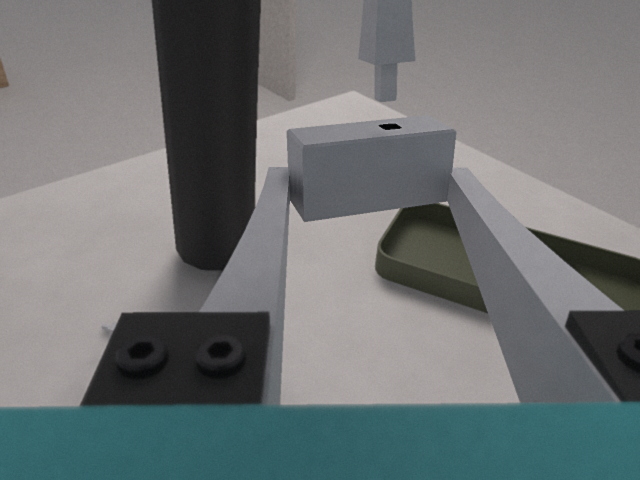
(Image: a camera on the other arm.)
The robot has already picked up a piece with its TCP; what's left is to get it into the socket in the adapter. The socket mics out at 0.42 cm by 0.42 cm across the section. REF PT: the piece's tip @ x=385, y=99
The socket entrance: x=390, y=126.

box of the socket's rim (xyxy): [376, 123, 403, 130]
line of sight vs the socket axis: 74 deg
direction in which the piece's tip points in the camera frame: [0.04, 0.89, 0.45]
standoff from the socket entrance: 6.2 mm
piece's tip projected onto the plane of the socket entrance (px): x=384, y=130
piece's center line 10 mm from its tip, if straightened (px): x=387, y=46
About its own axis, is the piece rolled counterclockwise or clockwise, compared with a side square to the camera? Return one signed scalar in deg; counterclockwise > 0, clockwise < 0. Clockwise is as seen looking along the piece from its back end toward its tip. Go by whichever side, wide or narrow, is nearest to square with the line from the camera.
24
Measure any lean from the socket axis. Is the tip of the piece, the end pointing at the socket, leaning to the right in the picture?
Yes
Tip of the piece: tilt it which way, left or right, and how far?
2° to the left
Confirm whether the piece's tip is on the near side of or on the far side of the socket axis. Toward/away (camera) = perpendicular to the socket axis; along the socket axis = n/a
near side
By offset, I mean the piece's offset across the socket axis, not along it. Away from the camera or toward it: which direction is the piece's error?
Toward the camera.
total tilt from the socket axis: 2 deg
